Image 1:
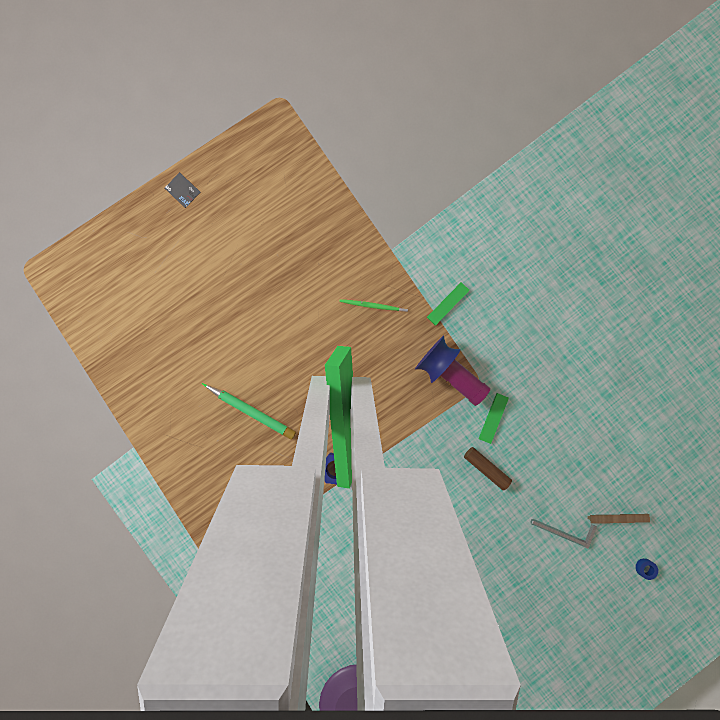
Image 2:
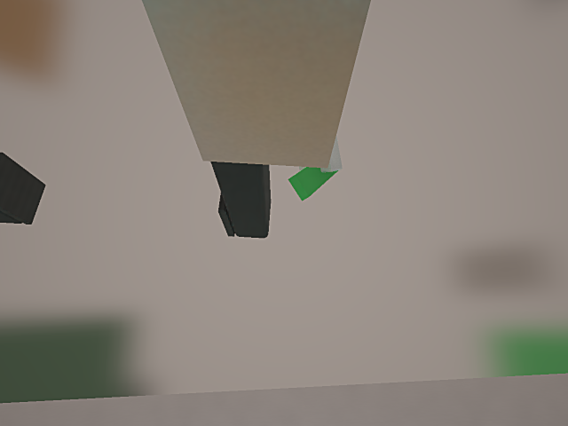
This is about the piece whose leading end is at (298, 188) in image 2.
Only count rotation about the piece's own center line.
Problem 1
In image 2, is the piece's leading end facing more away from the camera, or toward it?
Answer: toward

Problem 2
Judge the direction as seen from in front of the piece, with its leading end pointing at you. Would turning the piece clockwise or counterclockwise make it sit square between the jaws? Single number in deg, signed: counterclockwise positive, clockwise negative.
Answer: -17.1
